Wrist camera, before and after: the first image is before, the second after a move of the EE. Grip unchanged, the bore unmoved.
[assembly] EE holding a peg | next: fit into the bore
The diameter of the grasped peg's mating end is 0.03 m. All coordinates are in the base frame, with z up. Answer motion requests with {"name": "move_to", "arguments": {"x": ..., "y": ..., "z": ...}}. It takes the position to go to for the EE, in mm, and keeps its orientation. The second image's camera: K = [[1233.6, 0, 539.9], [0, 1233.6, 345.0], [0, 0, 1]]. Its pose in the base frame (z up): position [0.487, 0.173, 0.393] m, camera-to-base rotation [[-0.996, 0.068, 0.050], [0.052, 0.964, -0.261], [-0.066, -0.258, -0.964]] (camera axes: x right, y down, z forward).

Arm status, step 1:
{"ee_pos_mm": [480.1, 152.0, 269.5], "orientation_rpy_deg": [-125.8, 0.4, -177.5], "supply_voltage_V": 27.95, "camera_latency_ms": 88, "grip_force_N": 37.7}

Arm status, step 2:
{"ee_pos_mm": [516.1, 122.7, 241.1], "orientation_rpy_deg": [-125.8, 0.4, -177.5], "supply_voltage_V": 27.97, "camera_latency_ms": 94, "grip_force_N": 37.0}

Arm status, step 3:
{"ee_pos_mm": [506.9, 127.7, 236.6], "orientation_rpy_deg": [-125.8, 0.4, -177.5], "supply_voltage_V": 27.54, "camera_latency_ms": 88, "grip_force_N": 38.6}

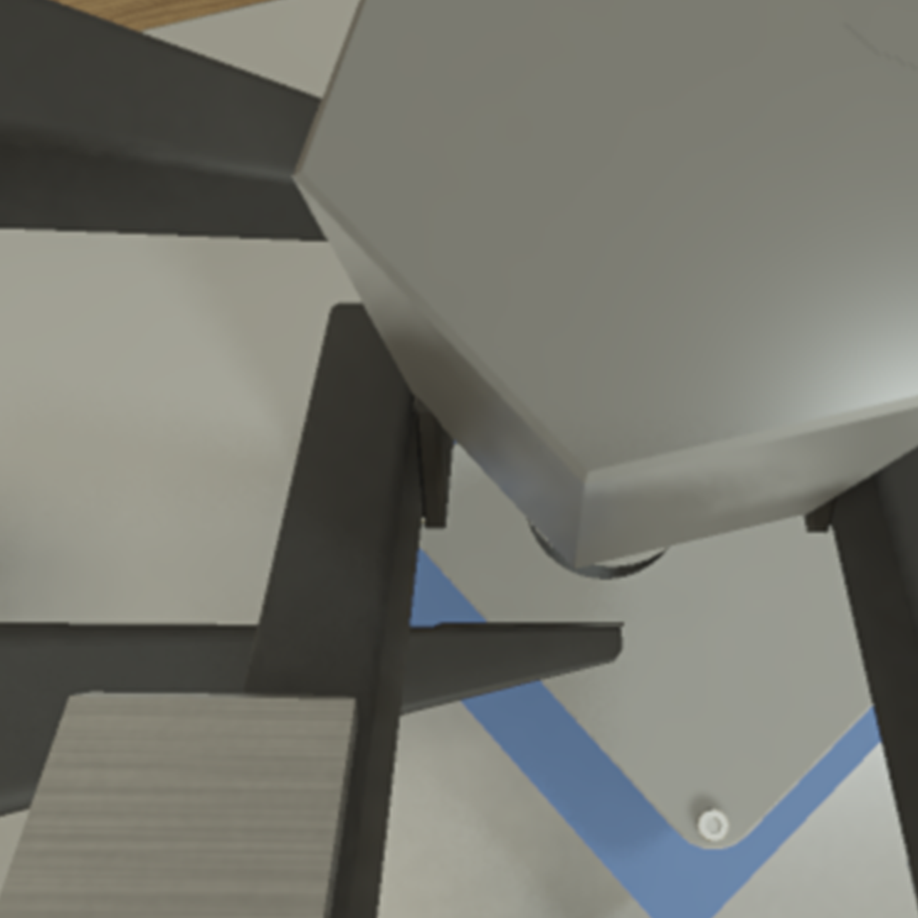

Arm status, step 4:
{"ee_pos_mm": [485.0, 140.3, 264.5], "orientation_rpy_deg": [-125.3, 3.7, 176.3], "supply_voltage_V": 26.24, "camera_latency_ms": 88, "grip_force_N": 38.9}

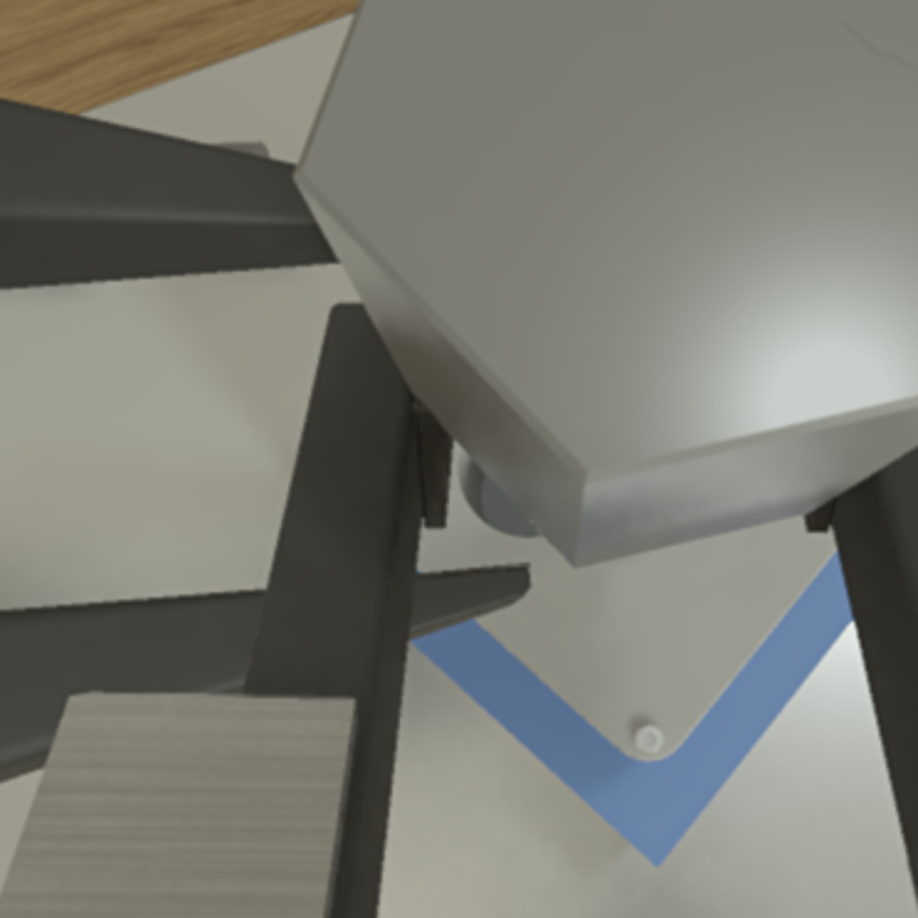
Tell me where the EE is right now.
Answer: [485.0, 140.3, 264.5]

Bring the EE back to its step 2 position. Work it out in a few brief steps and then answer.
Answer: Now at [485.0, 140.3, 264.5]
Move by [31.1, -17.6, -23.4]
x: 485.0 + 31.1 = 516.1
y: 140.3 - 17.6 = 122.7
z: 264.5 - 23.4 = 241.1
Answer: {"name": "move_to", "arguments": {"x": 516.1, "y": 122.7, "z": 241.1}}

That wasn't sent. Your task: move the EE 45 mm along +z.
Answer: {"name": "move_to", "arguments": {"x": 485.0, "y": 140.3, "z": 309.5}}
